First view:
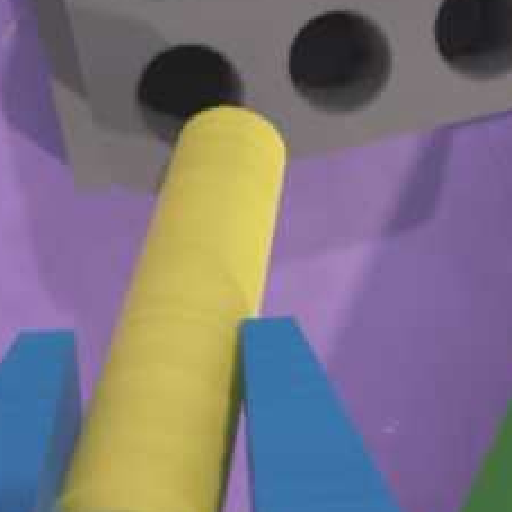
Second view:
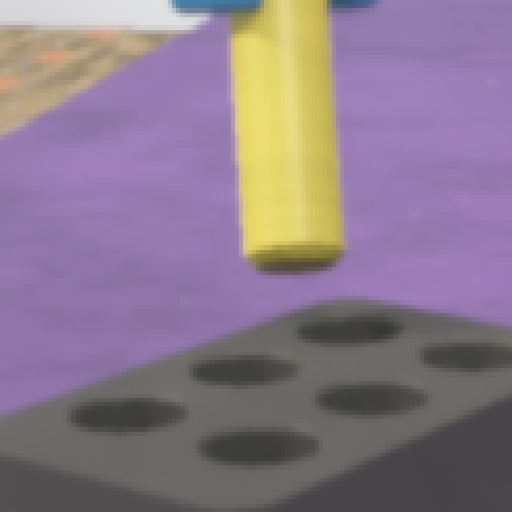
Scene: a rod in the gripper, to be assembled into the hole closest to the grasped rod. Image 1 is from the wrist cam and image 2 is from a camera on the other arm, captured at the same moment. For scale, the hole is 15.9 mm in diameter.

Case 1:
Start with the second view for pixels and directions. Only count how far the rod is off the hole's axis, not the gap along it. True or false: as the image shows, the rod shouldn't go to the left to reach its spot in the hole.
True

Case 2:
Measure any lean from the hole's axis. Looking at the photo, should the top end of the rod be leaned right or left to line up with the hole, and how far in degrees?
Right, 2°

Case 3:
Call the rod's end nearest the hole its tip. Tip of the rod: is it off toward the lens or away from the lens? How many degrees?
Toward the lens, 28°

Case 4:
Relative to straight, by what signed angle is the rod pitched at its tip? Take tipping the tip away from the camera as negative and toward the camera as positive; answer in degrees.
+28°
